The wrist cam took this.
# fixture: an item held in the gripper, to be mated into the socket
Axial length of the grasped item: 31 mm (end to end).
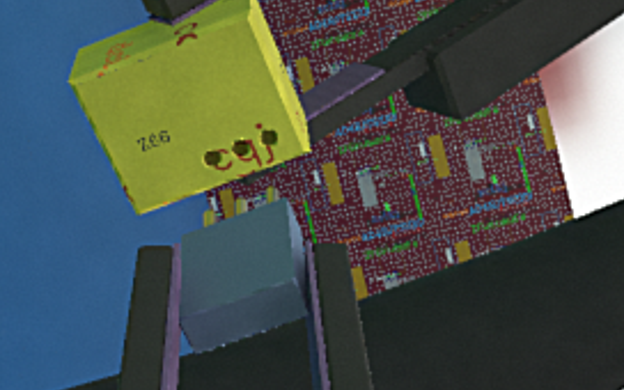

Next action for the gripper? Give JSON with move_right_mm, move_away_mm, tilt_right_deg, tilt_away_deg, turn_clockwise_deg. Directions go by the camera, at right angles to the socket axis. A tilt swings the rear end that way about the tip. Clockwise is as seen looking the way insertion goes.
{"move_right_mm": 0.1, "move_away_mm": 0.4, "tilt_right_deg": 0, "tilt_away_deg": 0, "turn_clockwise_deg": 0}
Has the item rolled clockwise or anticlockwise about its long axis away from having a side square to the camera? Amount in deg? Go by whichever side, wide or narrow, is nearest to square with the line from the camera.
anticlockwise, 21°
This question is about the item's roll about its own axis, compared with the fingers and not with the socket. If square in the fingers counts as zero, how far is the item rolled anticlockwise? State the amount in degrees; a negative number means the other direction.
21
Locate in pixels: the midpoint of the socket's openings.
[240, 149]
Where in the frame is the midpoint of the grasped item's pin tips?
[240, 204]
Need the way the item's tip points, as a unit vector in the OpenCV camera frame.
[-0.03, -0.46, 0.89]
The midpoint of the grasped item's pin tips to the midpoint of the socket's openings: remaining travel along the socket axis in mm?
21 mm
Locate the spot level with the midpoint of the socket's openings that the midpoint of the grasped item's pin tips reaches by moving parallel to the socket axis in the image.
[239, 146]
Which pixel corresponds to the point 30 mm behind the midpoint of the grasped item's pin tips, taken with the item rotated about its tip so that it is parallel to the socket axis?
[243, 312]
